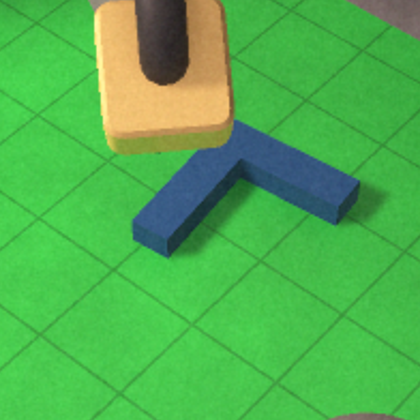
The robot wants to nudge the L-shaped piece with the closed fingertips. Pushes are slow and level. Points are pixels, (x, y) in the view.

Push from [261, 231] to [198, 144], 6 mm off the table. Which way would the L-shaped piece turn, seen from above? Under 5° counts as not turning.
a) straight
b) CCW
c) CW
c
